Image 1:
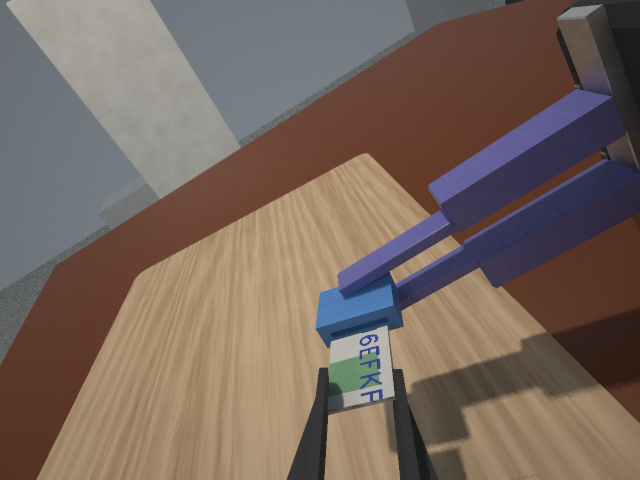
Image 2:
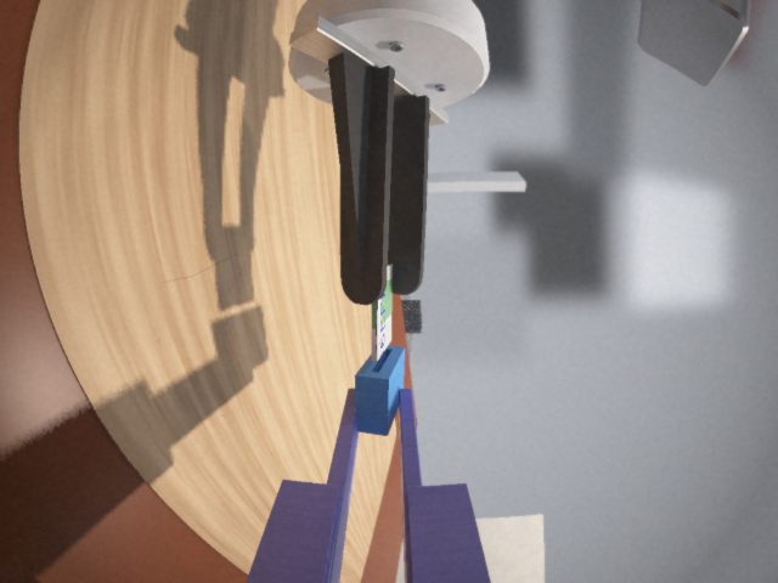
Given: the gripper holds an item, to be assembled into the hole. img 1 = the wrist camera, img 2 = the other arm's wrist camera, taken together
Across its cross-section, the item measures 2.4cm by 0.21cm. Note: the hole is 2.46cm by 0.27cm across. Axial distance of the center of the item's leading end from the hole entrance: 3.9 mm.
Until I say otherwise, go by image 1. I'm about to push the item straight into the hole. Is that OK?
Yes. It's lined up and straight, so slide it straight in.

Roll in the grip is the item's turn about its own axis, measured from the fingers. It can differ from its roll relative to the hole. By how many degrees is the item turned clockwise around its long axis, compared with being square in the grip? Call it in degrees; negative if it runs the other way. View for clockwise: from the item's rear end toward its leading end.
-22

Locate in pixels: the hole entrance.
(359, 327)

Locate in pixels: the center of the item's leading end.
(359, 335)

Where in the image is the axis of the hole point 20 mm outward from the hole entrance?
(359, 366)

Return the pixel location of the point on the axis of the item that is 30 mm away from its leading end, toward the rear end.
(360, 400)

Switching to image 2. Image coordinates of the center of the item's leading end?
(382, 350)

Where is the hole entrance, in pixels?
(382, 359)

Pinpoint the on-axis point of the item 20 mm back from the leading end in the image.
(382, 298)

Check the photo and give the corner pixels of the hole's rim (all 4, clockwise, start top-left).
(386, 348), (392, 349), (378, 372), (371, 371)

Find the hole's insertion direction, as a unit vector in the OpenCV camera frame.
[-0.02, 0.99, 0.15]

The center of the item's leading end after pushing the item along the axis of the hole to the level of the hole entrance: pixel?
(382, 359)

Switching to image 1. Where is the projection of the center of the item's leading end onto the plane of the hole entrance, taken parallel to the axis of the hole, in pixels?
(359, 328)
